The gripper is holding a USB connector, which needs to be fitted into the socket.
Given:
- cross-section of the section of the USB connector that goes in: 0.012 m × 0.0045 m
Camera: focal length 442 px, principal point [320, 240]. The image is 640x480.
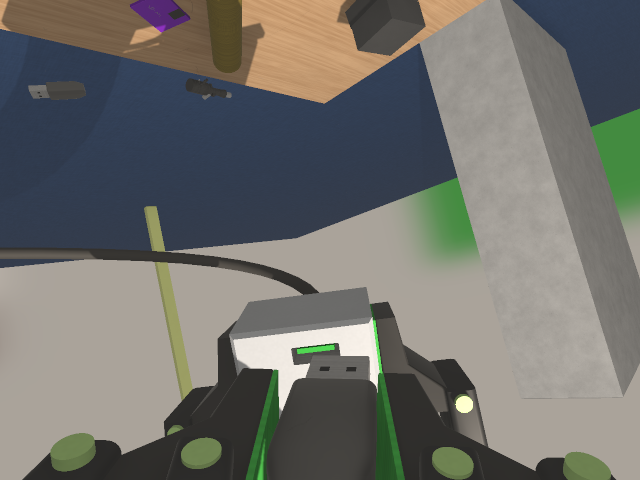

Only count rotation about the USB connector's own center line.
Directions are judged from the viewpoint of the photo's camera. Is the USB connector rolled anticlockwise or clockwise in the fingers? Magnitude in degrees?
anticlockwise, 4.7°

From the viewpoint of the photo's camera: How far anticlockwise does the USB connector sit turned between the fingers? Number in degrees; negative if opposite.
4.7

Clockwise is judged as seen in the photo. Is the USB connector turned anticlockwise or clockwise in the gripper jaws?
anticlockwise

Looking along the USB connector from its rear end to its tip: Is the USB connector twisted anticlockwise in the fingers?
yes
